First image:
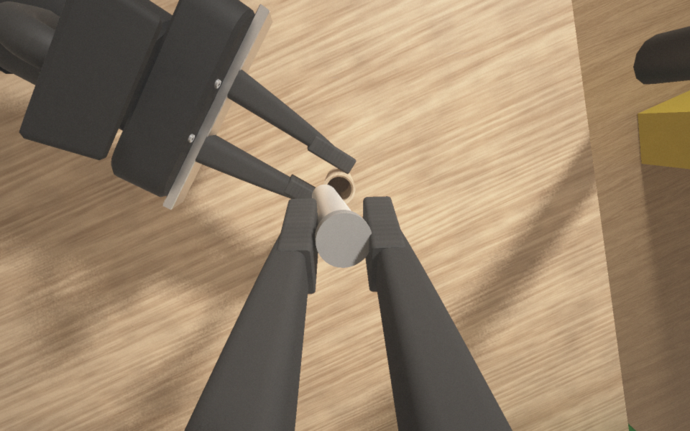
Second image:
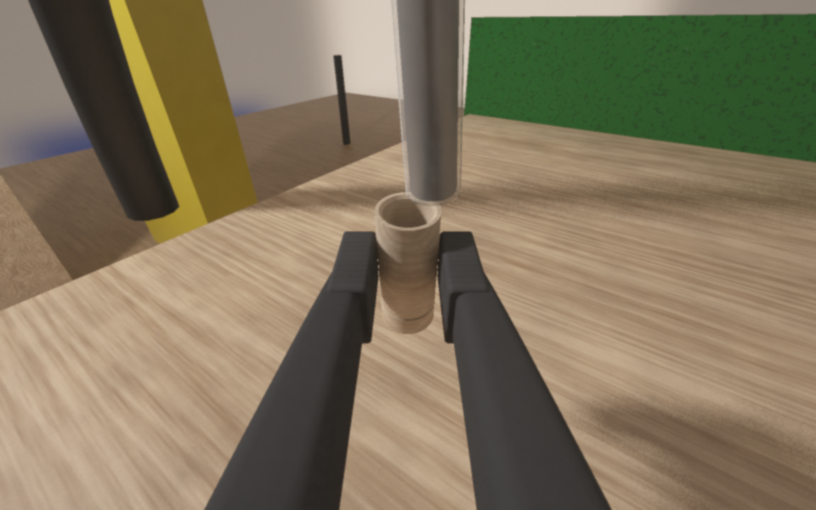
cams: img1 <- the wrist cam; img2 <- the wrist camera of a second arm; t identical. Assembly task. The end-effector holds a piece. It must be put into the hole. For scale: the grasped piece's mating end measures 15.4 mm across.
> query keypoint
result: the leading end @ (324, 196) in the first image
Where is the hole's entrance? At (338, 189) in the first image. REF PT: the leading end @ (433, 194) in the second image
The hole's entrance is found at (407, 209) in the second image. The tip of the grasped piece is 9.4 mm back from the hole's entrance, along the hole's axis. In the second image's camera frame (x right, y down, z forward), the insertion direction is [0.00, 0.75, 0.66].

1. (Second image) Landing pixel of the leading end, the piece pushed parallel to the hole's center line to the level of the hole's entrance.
(432, 221)
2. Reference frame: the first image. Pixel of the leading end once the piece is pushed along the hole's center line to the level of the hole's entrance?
(325, 194)
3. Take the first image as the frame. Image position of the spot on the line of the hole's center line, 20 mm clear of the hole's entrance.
(339, 194)
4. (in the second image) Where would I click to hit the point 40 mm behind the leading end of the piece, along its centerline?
(428, 25)
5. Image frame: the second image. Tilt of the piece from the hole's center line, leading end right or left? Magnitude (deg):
right, 4.2°
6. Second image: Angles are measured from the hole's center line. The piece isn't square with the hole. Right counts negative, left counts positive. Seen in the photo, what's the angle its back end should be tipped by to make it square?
-4.2°
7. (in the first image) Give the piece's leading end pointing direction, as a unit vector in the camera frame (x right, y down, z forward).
[-0.14, -0.22, 0.97]
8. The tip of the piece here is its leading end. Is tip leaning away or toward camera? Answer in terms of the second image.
toward
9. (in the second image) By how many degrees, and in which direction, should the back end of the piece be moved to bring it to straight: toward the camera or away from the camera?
5.3°, toward the camera
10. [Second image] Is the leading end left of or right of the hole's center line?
right
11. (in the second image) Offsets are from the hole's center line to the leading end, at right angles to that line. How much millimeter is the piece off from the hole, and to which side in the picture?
7.4 mm to the right
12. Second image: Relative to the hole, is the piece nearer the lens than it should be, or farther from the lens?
Nearer
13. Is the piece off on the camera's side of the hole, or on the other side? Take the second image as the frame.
the camera's side
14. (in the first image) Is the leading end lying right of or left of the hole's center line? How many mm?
left, 8.9 mm
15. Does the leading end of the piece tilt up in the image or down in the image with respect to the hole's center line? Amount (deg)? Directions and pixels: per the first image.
down, 0.5°
